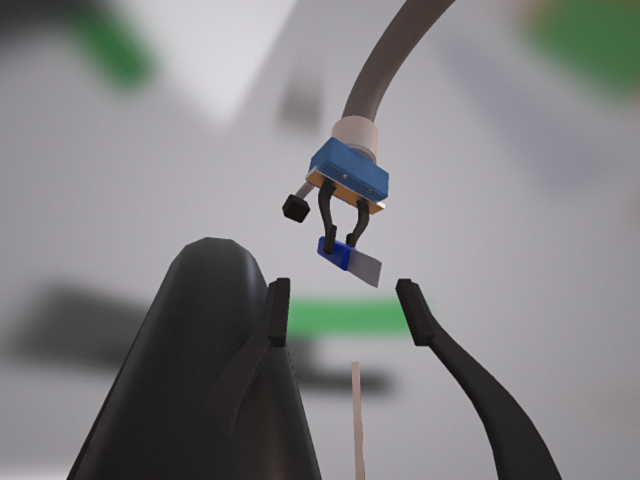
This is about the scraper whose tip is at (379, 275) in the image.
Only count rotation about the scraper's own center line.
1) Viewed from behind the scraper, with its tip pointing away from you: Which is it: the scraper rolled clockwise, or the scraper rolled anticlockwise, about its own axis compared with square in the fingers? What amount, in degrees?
Clockwise, 16°
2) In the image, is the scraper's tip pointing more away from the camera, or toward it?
Toward
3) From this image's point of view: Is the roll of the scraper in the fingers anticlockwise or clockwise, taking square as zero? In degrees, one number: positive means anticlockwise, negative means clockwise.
16
